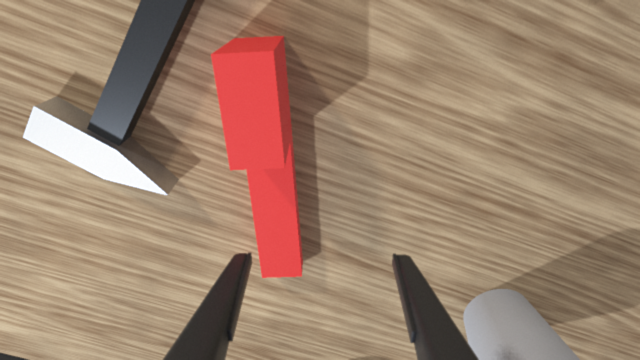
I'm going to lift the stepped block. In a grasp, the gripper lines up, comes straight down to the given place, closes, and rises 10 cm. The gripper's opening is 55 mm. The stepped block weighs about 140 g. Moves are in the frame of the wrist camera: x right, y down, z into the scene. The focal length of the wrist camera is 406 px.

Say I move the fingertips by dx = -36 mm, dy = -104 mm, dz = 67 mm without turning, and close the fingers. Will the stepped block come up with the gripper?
Yes.

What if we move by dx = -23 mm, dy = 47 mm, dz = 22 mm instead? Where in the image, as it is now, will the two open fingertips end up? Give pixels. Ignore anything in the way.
[208, 352] and [331, 353]

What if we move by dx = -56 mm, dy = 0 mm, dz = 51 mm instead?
[160, 238] and [266, 239]

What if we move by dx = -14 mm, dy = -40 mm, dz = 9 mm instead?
[221, 156] and [354, 157]

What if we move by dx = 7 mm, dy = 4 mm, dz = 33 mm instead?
[279, 252] and [395, 253]
